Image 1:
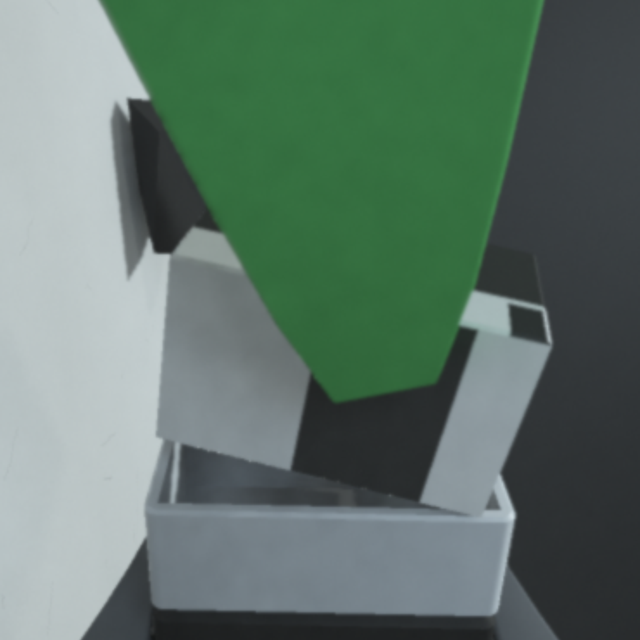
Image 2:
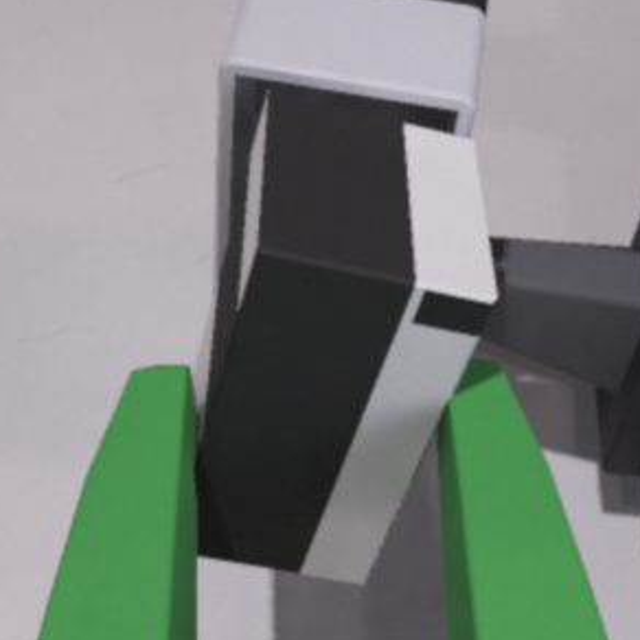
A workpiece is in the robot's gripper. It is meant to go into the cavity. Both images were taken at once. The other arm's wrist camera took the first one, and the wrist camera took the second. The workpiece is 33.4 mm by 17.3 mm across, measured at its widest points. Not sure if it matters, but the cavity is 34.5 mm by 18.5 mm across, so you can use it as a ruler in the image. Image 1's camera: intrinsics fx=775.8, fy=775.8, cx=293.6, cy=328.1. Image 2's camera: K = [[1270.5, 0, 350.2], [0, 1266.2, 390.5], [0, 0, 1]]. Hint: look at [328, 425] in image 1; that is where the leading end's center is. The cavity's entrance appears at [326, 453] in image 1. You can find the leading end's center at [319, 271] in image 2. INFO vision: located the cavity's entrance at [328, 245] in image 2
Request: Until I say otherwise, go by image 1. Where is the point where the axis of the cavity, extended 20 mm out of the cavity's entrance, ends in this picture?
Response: [334, 287]
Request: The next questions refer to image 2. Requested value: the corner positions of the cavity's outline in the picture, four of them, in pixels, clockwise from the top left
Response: [234, 74], [459, 111], [402, 380], [224, 351]
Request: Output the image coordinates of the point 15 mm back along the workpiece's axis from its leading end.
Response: [318, 383]
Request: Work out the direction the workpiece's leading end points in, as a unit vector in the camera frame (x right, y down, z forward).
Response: [-0.01, -0.68, 0.73]
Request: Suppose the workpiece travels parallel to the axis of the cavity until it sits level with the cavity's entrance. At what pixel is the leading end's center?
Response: [325, 244]
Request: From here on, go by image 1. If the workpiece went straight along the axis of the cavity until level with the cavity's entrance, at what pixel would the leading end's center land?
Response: [326, 452]
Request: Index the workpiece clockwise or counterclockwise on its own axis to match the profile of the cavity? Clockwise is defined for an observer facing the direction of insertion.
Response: counterclockwise
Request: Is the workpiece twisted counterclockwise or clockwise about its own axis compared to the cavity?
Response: clockwise
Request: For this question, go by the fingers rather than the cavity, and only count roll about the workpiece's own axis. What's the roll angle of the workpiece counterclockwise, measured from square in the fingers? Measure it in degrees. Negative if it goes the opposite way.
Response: -15.6
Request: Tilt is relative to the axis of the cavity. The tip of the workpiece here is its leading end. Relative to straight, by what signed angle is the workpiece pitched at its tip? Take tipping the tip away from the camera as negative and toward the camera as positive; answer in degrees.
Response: -6.9°
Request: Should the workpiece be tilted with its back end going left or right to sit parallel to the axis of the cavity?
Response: left
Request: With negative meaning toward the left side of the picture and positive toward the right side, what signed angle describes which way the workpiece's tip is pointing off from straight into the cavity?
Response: -8.2°
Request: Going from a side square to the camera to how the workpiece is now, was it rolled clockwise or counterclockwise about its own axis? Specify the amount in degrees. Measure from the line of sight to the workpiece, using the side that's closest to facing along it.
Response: 0.1 deg clockwise
